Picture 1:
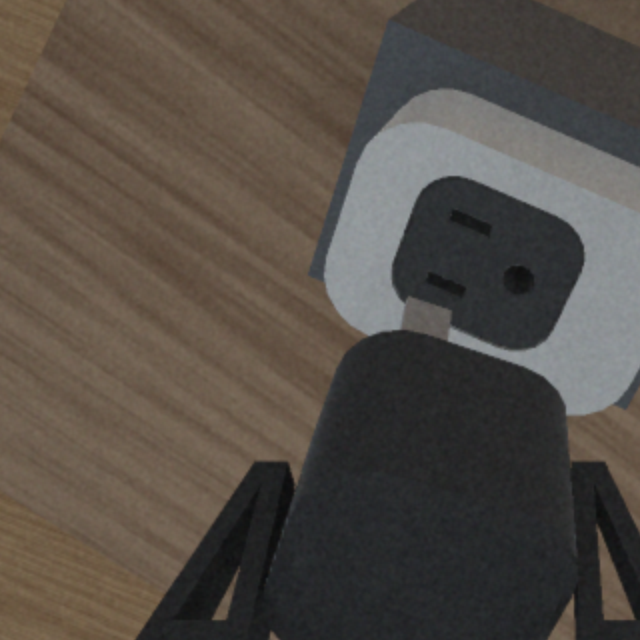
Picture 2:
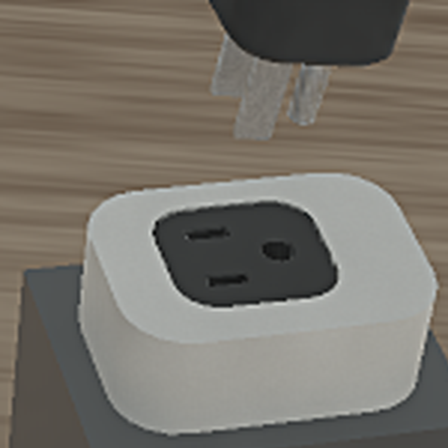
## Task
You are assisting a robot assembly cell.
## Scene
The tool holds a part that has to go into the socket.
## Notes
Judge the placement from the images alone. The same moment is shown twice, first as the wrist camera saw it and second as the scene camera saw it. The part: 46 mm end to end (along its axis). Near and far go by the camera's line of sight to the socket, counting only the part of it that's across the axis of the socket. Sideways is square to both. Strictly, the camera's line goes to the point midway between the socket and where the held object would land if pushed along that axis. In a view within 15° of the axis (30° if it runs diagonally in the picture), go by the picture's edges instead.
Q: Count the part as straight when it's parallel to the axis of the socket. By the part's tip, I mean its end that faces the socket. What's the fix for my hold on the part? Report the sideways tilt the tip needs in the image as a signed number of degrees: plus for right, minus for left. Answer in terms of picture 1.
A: 8.6°
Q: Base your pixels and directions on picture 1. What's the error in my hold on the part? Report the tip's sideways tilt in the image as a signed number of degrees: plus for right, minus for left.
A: -8.6°
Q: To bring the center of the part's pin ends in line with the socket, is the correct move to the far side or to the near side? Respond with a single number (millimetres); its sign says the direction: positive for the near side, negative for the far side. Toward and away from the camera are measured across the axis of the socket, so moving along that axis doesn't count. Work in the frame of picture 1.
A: 0
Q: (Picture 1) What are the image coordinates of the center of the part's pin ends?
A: [448, 354]
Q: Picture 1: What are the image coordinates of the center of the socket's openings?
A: [485, 267]
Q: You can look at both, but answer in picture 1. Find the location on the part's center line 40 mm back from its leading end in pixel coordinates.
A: [422, 559]
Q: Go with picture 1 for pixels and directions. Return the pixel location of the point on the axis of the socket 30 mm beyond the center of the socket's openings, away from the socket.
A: [446, 359]
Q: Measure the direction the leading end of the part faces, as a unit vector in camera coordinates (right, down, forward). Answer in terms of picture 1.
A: [0.00, -0.48, 0.88]
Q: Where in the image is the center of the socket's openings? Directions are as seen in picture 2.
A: [245, 252]
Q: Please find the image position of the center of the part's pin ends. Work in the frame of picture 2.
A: [267, 117]
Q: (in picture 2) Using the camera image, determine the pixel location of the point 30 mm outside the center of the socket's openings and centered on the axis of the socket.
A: [268, 108]
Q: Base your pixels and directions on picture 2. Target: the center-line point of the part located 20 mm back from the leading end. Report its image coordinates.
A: [300, 10]
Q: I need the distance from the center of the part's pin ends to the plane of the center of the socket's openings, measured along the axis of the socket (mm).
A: 28 mm
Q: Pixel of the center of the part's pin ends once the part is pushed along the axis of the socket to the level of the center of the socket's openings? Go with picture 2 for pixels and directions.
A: [246, 253]
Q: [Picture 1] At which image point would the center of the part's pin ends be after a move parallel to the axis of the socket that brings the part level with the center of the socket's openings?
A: [485, 268]
